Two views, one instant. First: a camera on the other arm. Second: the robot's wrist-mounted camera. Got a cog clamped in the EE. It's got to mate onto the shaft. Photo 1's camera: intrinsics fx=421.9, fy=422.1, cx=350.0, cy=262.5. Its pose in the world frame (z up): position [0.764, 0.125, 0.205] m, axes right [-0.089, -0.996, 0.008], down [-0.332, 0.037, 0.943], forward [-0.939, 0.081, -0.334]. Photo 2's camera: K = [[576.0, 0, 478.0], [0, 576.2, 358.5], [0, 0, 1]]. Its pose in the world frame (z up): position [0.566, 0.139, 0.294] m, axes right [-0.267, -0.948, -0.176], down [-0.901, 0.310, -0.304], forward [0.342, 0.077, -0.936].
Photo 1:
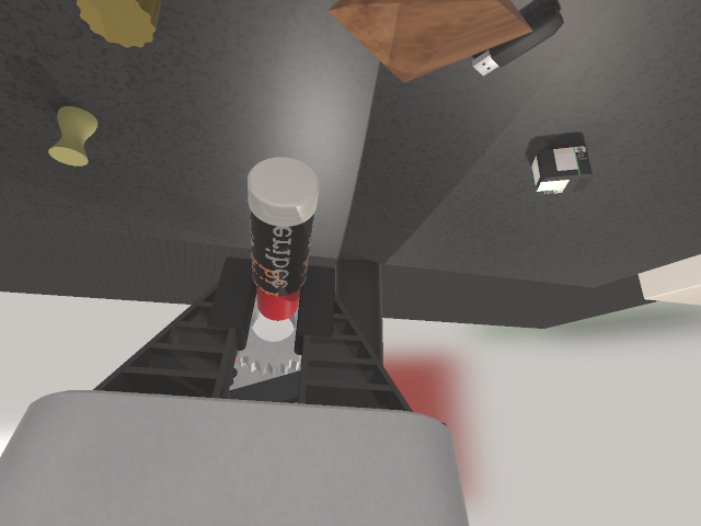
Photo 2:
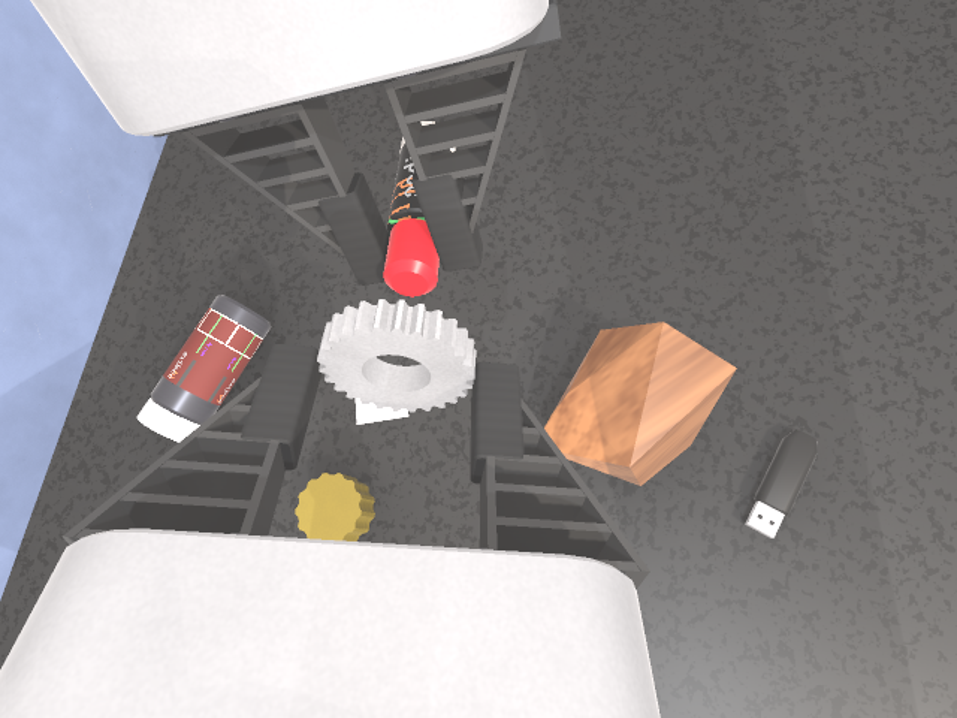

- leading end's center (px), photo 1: (273, 321)
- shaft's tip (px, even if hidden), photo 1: (277, 305)
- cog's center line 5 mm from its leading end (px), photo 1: (273, 328)
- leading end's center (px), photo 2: (400, 347)
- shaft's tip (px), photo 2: (409, 284)
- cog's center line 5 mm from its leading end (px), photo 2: (397, 366)
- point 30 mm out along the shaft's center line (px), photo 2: (394, 391)
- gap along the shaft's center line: 17 mm
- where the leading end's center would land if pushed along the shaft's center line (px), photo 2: (408, 292)
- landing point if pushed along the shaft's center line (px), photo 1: (274, 297)

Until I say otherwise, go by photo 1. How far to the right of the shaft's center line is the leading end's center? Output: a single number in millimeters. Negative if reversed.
-1

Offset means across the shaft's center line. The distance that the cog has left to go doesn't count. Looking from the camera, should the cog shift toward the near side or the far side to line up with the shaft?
Near side
